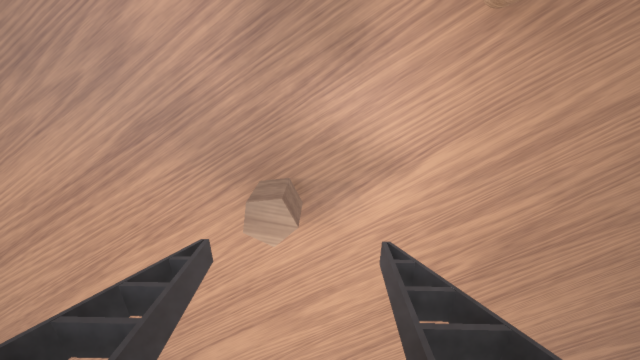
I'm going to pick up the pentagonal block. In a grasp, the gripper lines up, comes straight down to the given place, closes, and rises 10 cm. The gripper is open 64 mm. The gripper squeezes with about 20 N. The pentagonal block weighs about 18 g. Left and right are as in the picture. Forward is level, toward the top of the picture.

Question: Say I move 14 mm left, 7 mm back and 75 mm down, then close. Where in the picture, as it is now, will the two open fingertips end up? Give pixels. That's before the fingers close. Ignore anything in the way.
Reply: (239, 187) and (334, 189)

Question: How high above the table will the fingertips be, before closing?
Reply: 18 mm

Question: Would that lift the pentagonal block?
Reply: Yes.

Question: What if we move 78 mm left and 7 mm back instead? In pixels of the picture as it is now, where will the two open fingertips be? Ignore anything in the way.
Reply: (17, 263) and (179, 265)

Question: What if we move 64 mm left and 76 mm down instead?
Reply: (163, 177) and (259, 178)

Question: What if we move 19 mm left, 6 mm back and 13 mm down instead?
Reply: (183, 243) and (329, 245)

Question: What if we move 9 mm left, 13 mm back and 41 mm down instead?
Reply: (230, 222) and (346, 224)

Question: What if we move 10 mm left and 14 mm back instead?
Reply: (191, 277) and (351, 280)

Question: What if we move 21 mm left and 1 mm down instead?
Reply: (156, 248) and (324, 251)
